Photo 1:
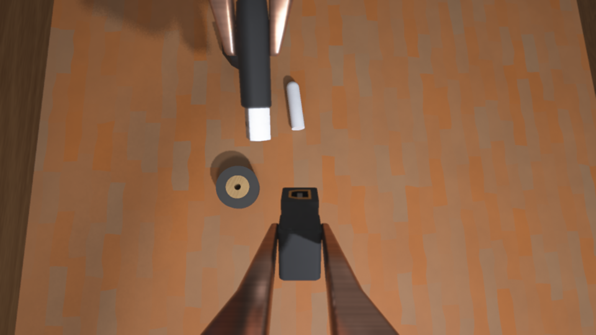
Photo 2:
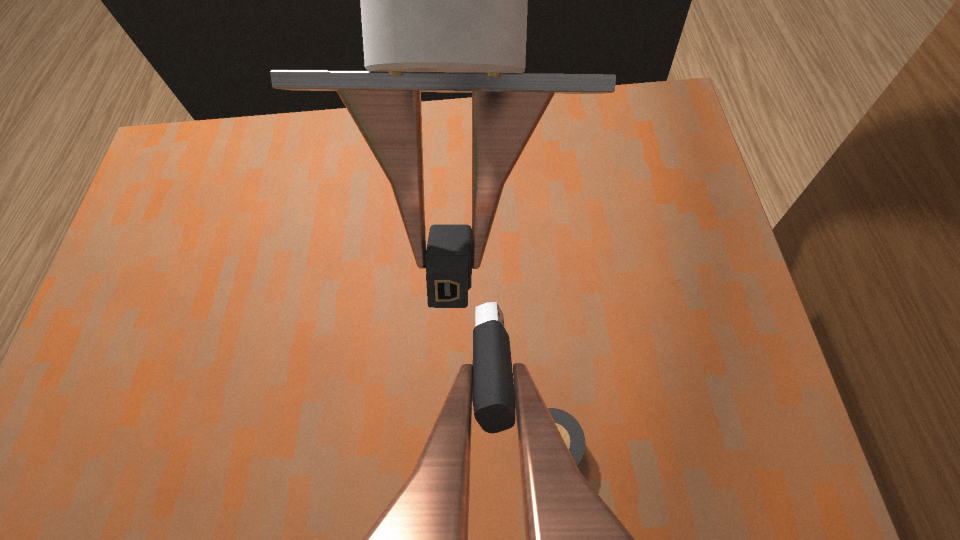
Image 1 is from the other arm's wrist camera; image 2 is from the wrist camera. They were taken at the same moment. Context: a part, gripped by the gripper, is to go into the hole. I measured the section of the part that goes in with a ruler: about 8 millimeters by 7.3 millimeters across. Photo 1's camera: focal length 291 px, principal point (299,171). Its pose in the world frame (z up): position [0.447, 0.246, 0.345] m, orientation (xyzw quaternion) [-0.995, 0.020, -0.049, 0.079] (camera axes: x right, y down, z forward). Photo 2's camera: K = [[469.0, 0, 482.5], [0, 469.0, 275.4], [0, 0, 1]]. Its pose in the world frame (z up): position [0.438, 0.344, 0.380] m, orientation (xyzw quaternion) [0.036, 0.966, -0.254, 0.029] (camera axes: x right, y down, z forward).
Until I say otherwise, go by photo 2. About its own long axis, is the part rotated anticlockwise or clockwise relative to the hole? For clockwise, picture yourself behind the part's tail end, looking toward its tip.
Anticlockwise
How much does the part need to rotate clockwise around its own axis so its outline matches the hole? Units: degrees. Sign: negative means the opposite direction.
26
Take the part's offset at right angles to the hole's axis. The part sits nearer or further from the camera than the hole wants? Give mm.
Nearer, 11.3 mm.
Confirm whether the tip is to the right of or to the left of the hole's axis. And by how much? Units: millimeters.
Right, 15.8 mm
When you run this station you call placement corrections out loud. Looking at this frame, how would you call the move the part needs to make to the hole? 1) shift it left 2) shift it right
1
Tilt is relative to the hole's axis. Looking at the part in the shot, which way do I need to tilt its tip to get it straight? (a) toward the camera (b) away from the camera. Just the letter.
a
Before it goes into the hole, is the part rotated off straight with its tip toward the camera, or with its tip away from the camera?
It's rotated with its tip away from the camera.
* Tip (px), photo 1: (257,138)
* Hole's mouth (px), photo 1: (299,194)
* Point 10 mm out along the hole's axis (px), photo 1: (299,172)
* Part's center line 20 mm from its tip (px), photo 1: (255,84)
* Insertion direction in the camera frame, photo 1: [0.00, 0.95, 0.30]
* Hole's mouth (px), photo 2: (447,290)
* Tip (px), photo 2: (490,311)
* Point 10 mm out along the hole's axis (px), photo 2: (446,306)
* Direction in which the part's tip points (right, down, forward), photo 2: [-0.01, -0.53, 0.85]
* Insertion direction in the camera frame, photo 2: [-0.02, -0.56, 0.83]
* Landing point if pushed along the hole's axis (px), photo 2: (488,267)
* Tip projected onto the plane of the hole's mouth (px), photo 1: (260,204)
